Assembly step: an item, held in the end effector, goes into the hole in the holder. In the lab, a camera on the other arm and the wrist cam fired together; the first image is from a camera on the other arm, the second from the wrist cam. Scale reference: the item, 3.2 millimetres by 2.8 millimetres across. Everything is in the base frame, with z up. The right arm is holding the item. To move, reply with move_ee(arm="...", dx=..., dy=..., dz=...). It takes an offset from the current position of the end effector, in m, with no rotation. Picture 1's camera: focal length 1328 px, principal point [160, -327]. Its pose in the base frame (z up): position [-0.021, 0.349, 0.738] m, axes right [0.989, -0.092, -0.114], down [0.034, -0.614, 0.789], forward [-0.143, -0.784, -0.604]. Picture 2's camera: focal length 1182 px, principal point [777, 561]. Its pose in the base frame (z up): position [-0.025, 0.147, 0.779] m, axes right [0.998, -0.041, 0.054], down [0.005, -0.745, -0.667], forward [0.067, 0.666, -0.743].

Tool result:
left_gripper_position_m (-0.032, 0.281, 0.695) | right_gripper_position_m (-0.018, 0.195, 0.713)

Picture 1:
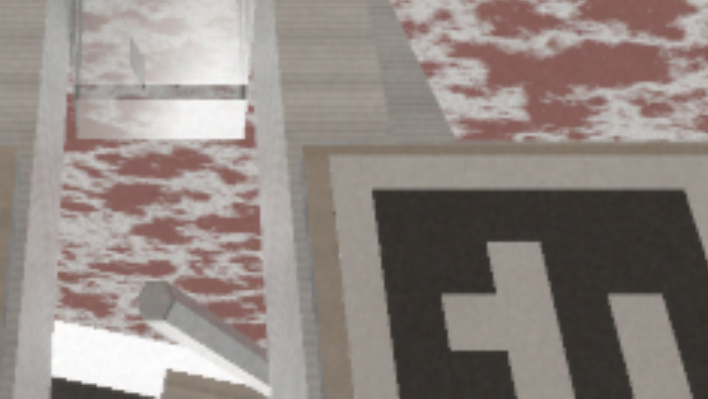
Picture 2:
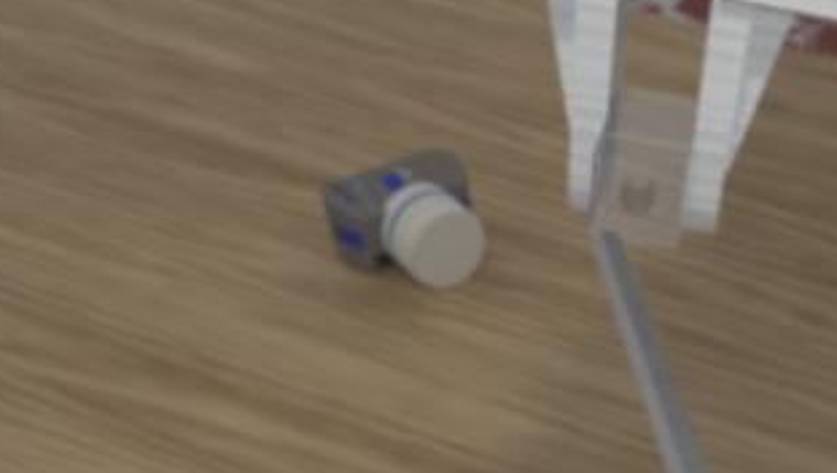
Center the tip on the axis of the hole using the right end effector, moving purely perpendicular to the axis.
move_ee(arm="right", dx=0.000, dy=-0.001, dz=-0.006)
